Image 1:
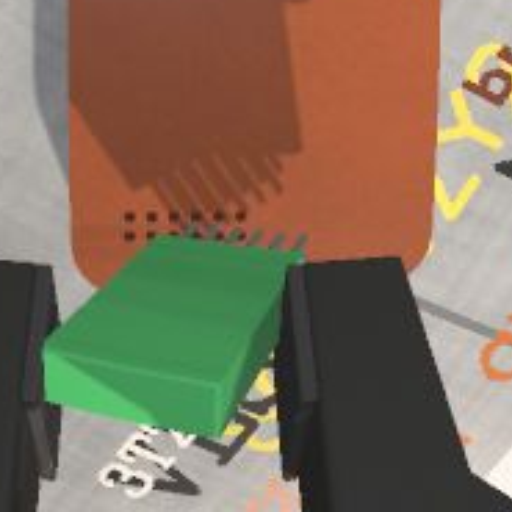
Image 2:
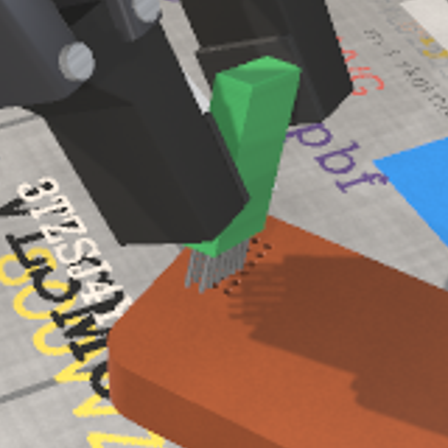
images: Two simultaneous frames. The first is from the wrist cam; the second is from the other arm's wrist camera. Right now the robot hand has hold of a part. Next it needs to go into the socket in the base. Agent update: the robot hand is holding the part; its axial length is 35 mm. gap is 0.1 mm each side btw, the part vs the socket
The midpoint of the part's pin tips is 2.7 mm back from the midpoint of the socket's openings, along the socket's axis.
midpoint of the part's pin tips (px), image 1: (248,241)
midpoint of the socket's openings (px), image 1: (184,226)
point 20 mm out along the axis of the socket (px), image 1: (187,303)
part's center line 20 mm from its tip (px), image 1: (186,321)
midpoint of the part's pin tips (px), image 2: (214,277)
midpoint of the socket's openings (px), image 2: (241,265)
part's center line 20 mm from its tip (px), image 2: (240,160)
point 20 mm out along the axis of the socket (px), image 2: (247,171)
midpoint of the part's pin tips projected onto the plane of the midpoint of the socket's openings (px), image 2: (213,288)
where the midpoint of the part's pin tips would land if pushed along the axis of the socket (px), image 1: (246,232)
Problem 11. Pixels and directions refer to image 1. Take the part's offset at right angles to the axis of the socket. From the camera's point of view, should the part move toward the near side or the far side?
Toward the near side.
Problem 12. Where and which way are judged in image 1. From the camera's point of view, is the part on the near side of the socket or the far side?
The far side.
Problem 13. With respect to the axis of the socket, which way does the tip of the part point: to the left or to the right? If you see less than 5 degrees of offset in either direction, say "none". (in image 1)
right
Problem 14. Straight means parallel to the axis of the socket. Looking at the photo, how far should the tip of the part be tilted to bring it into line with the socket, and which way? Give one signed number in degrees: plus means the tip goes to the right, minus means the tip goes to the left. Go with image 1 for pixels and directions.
-21°
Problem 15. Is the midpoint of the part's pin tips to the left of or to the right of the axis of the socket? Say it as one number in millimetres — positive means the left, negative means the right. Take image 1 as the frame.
-7.0
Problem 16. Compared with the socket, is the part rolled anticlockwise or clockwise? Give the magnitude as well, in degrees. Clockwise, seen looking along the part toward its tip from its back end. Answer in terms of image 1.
0 degrees
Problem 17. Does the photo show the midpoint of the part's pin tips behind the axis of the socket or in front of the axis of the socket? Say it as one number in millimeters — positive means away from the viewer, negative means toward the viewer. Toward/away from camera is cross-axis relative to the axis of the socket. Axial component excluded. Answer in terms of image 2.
-5.7
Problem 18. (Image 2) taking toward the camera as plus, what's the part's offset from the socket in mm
+5.7 mm
